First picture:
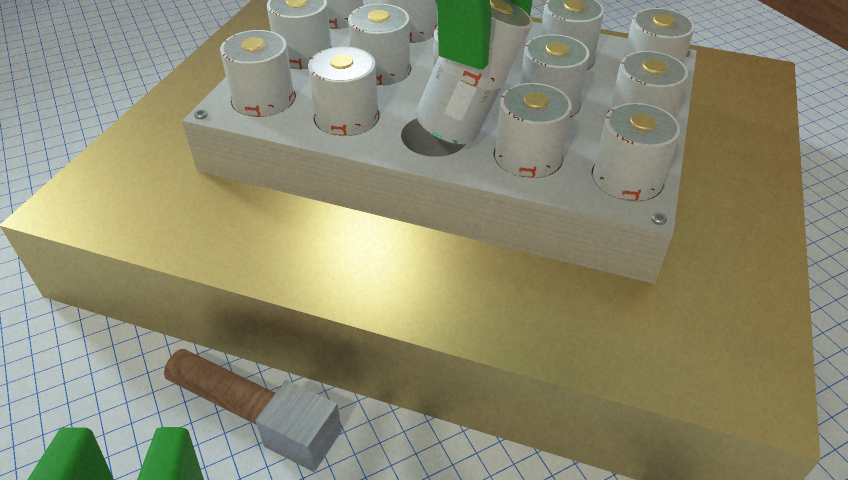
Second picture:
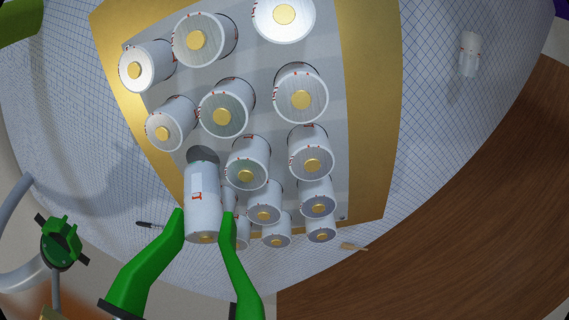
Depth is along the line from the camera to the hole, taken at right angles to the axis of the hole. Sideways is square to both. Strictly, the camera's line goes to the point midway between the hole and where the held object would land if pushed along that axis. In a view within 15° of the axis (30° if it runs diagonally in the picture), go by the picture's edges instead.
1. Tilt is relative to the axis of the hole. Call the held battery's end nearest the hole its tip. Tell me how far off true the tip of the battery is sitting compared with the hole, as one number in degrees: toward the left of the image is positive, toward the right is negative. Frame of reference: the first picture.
20°
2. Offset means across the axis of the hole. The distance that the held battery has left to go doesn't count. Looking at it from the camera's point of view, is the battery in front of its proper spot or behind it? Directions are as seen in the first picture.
front
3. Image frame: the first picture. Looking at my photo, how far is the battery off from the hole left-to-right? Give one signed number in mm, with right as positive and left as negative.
+4.4 mm
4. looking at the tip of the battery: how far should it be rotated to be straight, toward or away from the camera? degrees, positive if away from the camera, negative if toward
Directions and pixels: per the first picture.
+6°
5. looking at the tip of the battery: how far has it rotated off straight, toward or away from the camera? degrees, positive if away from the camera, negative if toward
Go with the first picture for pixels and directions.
-6°
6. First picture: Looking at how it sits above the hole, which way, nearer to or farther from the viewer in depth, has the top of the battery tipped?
Away from the viewer
